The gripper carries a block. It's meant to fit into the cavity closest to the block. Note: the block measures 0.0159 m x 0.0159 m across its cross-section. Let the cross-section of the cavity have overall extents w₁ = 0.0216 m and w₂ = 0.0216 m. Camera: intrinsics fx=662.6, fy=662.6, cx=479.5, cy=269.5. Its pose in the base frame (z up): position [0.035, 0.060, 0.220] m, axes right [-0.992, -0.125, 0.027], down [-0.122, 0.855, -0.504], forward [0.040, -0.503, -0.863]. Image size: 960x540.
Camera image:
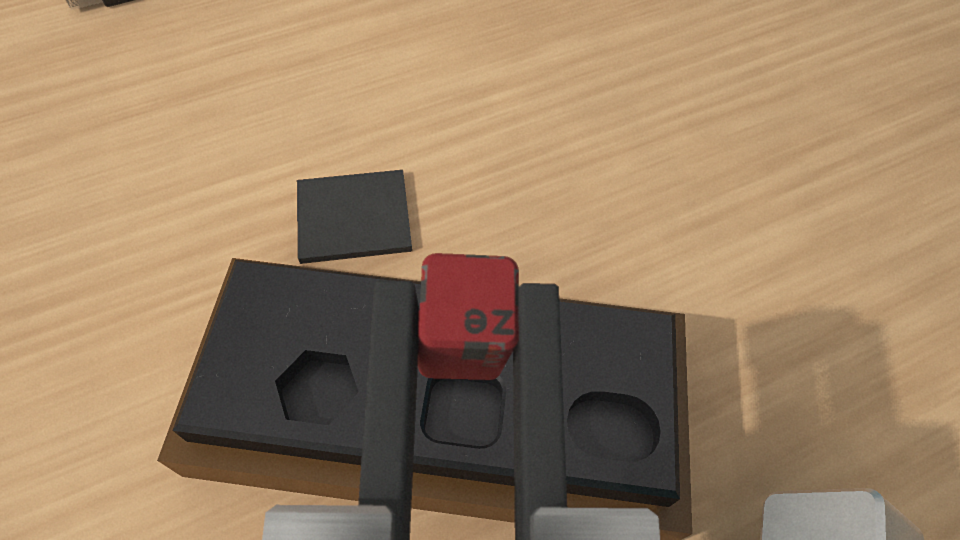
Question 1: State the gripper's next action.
Swing the block's top 4° left and 9° away from the camera, pivoting on its leading end. Twist it 7° clockwise, as seen from its top. Move the block 10 mm away from the camera. Then guide it straight in.
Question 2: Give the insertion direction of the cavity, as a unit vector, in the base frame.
[0.00, 0.00, -1.00]
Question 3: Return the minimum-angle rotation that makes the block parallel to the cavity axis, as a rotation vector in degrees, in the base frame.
[8, 5, 0]
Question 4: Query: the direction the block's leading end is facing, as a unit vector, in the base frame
[0.08, -0.14, -0.99]
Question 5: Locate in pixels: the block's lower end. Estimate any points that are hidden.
(460, 339)
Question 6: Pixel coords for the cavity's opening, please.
(463, 405)
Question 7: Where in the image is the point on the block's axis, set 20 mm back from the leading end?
(468, 306)
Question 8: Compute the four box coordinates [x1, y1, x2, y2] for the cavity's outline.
[420, 366, 504, 447]
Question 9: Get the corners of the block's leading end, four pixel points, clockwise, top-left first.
(425, 303), (496, 305), (496, 376), (422, 374)
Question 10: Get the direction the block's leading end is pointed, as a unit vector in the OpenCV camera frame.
[-0.09, 0.37, 0.93]
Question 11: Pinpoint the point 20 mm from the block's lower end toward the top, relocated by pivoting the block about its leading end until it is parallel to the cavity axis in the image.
(460, 289)
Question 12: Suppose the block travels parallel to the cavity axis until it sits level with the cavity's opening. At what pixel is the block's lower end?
(460, 440)
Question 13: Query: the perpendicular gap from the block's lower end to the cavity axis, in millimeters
10 mm
